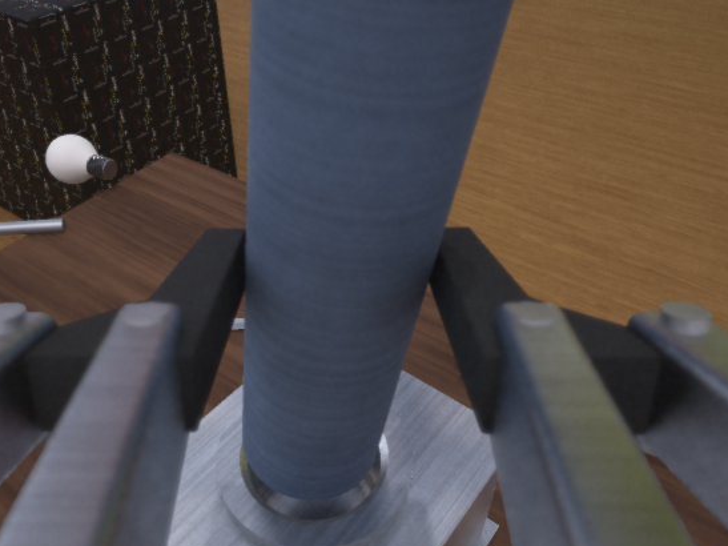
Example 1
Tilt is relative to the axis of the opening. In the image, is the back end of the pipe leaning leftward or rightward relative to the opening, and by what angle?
Rightward, 6°
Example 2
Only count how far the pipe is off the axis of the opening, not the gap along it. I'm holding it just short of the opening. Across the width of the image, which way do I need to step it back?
To the right.
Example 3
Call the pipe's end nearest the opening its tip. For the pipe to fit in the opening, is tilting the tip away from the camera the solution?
No
